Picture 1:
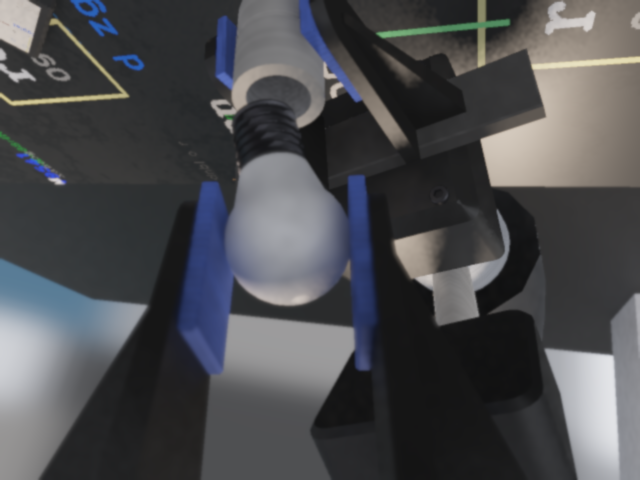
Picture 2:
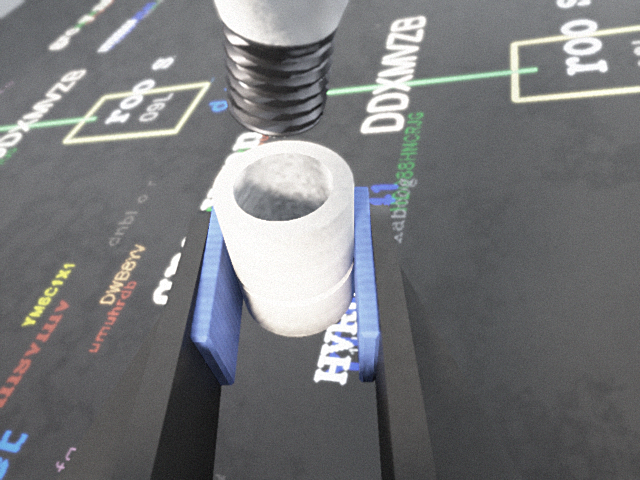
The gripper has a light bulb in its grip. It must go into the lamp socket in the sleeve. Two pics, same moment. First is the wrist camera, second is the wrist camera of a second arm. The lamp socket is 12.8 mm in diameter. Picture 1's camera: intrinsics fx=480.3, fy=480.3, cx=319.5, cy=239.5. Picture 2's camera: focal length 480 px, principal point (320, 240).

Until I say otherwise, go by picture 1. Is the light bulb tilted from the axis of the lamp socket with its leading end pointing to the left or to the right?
Left
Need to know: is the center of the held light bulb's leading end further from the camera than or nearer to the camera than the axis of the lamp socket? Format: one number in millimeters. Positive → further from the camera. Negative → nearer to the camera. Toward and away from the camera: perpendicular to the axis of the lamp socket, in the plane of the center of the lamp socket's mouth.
-4
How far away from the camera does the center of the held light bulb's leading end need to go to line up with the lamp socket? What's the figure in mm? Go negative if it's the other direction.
4
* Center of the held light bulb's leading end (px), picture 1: (263, 120)
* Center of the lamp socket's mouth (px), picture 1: (278, 99)
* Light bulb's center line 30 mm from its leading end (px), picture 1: (294, 271)
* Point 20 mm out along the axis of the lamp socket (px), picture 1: (276, 185)
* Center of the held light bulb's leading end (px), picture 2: (276, 105)
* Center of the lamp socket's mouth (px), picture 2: (282, 184)
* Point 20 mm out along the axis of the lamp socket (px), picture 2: (258, 30)
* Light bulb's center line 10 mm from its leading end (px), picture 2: (279, 28)
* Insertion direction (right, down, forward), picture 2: [0.06, 0.65, 0.75]
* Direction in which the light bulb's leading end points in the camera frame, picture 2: [-0.10, 0.57, 0.82]
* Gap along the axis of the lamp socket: 9 mm
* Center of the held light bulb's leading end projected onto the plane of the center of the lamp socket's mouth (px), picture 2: (284, 161)
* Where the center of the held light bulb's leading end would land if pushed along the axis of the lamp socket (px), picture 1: (265, 85)
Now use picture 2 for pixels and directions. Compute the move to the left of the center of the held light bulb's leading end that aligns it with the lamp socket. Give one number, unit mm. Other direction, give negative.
1
